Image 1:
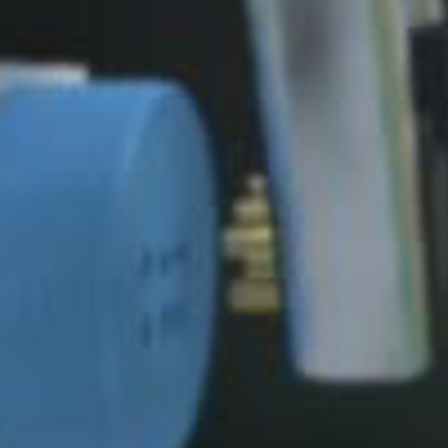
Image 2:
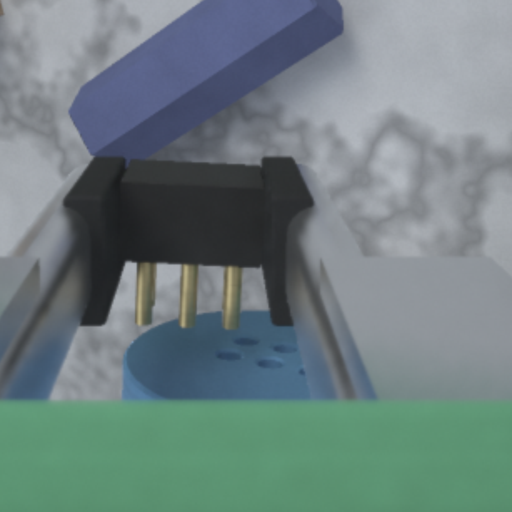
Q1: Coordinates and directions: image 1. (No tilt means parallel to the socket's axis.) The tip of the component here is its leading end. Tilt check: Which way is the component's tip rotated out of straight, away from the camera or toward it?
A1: The tip is rotated 3.4° away from the camera.
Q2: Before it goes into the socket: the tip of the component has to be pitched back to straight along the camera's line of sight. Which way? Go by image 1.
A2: Toward the lens
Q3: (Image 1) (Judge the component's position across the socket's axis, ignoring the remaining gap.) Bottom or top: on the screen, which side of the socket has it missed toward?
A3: top
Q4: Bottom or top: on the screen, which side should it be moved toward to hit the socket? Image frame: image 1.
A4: bottom
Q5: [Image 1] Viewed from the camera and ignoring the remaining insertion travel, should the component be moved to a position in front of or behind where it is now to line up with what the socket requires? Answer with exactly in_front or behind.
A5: in_front
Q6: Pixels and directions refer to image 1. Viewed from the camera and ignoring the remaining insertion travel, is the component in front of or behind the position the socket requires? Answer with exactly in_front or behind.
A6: behind
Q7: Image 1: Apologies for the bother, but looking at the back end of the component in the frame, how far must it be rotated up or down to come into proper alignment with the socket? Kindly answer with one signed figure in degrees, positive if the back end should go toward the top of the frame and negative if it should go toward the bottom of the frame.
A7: -2.7°
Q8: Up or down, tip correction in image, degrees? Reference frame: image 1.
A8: Up 2.7°
